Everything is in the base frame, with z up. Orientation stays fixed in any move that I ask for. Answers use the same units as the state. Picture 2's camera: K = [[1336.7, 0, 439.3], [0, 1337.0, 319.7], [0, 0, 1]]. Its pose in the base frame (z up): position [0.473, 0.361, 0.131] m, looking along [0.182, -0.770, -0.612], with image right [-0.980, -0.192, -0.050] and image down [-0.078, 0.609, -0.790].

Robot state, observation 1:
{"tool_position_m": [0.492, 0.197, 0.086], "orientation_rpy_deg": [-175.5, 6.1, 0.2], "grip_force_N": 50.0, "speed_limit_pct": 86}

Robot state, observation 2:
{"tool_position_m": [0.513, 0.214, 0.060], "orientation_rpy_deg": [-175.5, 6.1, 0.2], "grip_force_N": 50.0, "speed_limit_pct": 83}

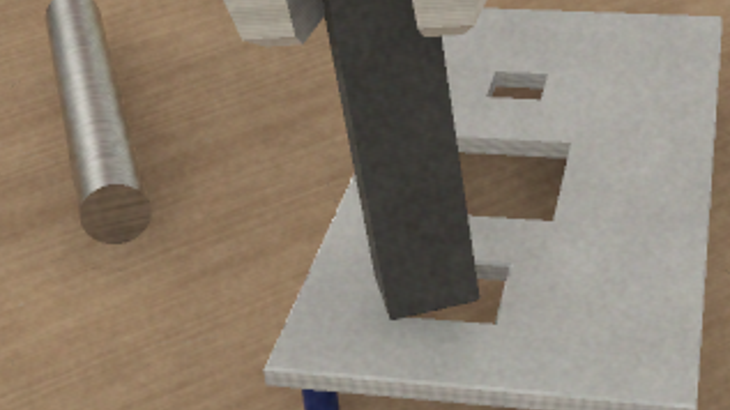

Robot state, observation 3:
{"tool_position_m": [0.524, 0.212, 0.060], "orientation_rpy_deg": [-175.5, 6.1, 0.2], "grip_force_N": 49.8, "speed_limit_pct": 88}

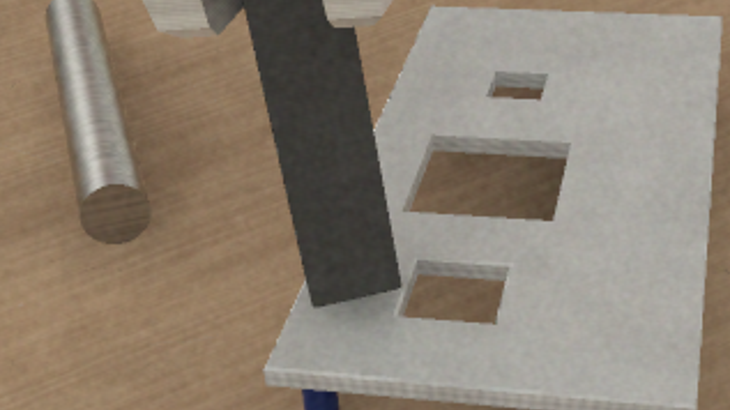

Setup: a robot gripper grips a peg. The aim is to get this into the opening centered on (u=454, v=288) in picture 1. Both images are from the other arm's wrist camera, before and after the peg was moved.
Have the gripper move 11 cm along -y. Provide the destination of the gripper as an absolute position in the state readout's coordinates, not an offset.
[0.524, 0.102, 0.060]

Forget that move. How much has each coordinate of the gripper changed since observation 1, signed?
[0.032, 0.015, -0.026]
